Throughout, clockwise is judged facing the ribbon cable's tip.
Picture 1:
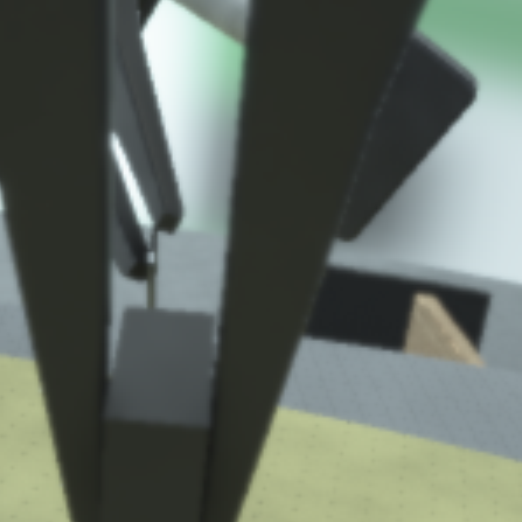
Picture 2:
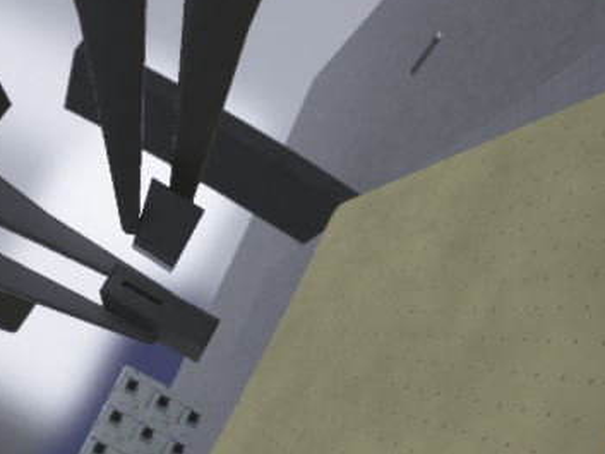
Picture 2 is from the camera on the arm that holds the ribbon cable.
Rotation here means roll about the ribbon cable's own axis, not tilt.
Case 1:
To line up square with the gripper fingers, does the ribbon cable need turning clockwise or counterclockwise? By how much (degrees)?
Clockwise, 27 degrees

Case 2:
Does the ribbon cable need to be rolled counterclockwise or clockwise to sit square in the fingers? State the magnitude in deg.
Clockwise, 27 degrees
